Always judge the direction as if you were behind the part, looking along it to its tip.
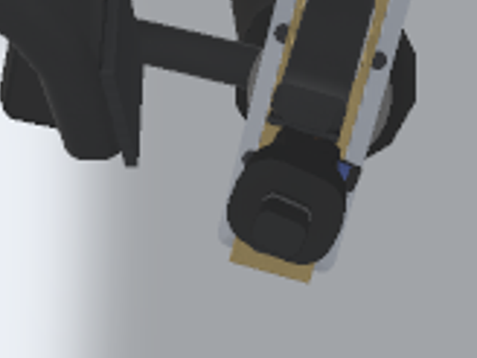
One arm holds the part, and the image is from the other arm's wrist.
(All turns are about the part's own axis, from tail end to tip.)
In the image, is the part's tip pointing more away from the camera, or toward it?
toward
